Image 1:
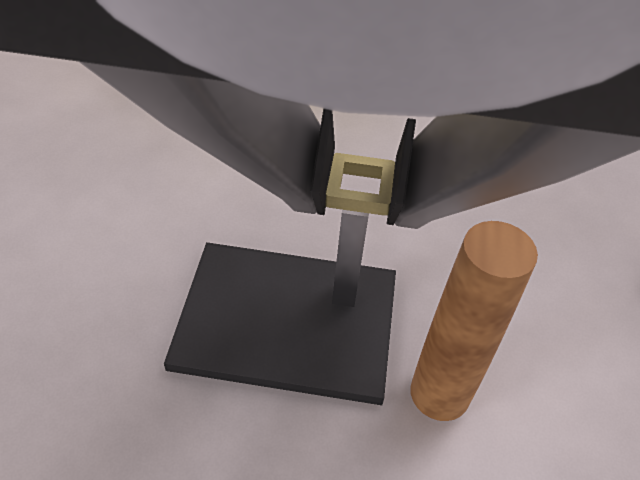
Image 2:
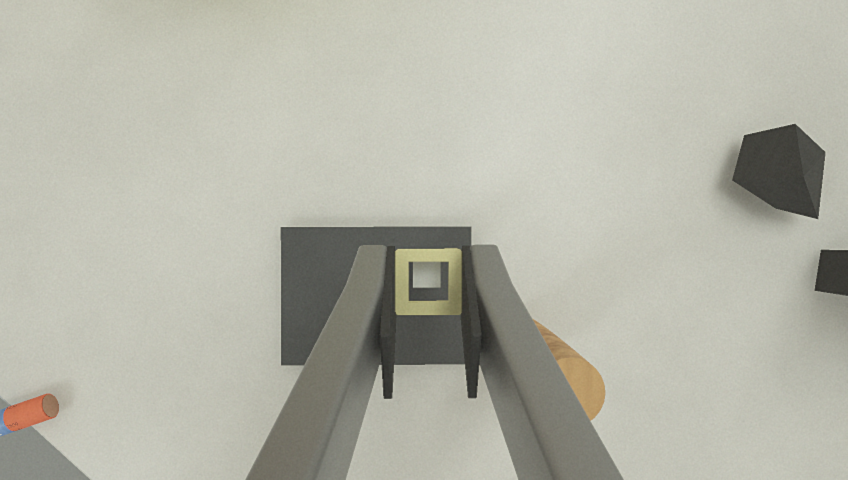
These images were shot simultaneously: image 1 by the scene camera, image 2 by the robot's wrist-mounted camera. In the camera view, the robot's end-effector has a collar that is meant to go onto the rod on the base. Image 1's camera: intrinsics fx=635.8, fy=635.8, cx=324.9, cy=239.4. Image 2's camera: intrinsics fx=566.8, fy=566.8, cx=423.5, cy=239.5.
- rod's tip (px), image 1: (356, 205)
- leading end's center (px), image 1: (359, 189)
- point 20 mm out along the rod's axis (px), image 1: (362, 159)
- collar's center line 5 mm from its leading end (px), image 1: (361, 178)
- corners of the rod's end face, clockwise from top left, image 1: (345, 193), (371, 197), (368, 216), (341, 213)
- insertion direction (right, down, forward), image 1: [-0.05, 0.64, 0.76]
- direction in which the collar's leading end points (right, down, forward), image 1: [-0.05, 0.64, 0.76]
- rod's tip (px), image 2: (426, 273)
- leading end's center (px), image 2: (428, 280)
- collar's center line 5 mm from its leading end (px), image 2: (428, 281)
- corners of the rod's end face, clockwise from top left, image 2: (413, 260), (440, 260), (440, 287), (413, 287)
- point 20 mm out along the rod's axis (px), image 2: (427, 277)
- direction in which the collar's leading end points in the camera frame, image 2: [0.00, 0.00, 1.00]
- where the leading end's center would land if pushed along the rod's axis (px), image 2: (428, 278)
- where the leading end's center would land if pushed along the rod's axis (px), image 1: (357, 208)
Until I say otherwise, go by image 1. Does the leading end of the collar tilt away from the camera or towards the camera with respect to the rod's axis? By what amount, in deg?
0 degrees
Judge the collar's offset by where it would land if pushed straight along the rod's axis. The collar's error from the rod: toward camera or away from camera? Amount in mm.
Toward camera, 2 mm.
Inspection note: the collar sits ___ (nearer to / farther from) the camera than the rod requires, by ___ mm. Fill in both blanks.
Nearer to, 2 mm
